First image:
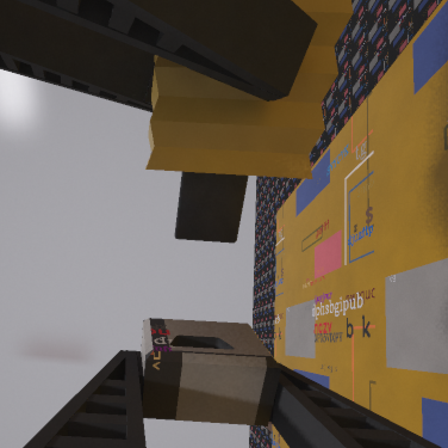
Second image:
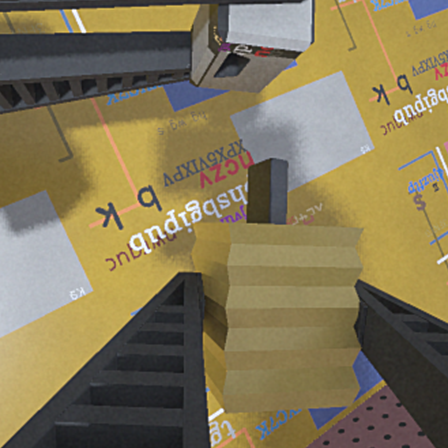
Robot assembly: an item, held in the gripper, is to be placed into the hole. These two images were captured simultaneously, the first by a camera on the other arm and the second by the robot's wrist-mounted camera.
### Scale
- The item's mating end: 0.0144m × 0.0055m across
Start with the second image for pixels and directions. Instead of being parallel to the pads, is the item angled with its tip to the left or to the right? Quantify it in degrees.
0°

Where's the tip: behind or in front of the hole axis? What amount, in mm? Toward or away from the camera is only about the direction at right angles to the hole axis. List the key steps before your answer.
The second image: tip at [269, 163], hole at [232, 66]
The first image: tip at [203, 239], hole at [200, 341]
Let g be the gap along the axis, d the offset away from the second image's camera, and s the offset to the right in the second image
s ≈ 9.3 mm
In the second image it looks 21.6 mm out along the axis: 0.92 g + 0.39 d - 0.02 s = 21.6
In the first image it looks -2.5 mm across the axis (right is positive): 0.84 d - 0.55 s = -2.5
Solving: g = 22.4 mm, d = 3.1 mm
Answer: 3.1 mm behind

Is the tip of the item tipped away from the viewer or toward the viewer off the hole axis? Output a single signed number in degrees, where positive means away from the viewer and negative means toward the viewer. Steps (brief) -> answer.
If it were straight, the item would be seen about 80° from end-on
It's seen about 81° from end-on
Its back end leans 81 - 80 = 1° away from the viewer, so its tip points toward the viewer
Answer: -1

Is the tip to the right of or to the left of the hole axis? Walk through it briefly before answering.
Tip at [269, 163], hole at [232, 66]
Gap along the axis ≈ 22.4 mm
Pushed straight in, it lands at [271, 70]
Its miss has a component of 39.4 px to the right
Scale that way ≈ 4.24 px/mm
Offset = 39.4 / 4.24 = 9.3 mm
Answer: right
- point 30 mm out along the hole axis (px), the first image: [218, 211]
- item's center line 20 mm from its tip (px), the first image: [216, 148]
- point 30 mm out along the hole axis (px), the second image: [228, 192]
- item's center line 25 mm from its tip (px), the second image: [265, 268]
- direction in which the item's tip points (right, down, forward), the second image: [0.04, -1.00, 0.03]
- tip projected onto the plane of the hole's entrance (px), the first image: [192, 324]

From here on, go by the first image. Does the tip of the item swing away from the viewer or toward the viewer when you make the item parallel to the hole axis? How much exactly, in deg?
0°
